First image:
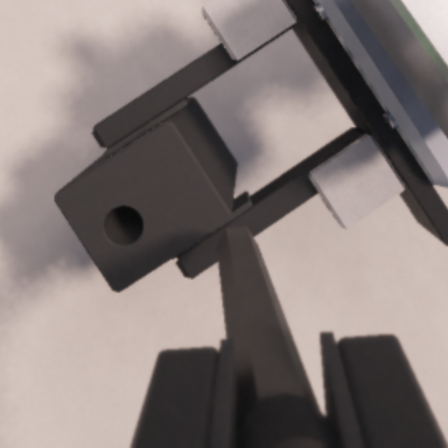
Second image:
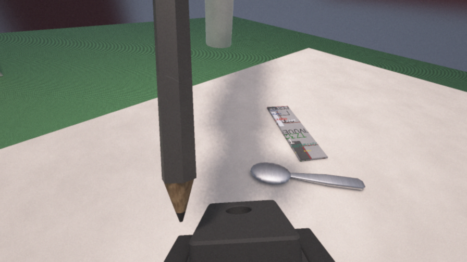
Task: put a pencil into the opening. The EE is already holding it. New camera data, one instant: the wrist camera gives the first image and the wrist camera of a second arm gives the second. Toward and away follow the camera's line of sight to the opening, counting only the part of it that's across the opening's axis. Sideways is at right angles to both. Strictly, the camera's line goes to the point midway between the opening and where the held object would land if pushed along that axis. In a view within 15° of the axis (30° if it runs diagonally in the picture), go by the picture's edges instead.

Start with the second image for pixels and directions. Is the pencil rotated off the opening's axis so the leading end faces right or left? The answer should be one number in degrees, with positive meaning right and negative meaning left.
-0.7

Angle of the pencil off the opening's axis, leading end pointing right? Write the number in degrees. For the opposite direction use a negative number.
-0.7

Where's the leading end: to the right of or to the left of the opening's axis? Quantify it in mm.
Left, 18.8 mm

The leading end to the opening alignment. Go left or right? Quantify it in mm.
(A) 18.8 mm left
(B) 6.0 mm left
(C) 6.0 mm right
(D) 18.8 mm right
D

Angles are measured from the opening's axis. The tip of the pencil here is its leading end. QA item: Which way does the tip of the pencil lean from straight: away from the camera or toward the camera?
The tip leans 7.6° away from the camera.

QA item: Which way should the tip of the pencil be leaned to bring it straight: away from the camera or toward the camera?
The tip should be leaned 7.6° toward the camera.

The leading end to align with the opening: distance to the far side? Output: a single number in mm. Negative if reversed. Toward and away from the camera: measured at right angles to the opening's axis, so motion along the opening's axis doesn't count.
+21.8
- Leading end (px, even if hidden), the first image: (234, 233)
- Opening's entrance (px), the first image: (123, 226)
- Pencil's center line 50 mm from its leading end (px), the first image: (252, 306)
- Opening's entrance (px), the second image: (238, 209)
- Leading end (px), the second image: (181, 221)
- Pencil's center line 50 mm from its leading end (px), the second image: (172, 37)
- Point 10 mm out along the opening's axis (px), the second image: (237, 184)
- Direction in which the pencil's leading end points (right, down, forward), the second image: [0.04, 1.00, 0.04]
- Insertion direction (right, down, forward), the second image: [0.07, 0.99, -0.10]
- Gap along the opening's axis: 5.4 mm
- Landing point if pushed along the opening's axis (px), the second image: (182, 241)
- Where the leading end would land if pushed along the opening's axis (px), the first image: (234, 226)

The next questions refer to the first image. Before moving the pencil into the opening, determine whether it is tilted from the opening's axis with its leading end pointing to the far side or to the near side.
Far side

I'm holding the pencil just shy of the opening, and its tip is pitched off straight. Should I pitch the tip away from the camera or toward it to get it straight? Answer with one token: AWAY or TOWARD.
TOWARD
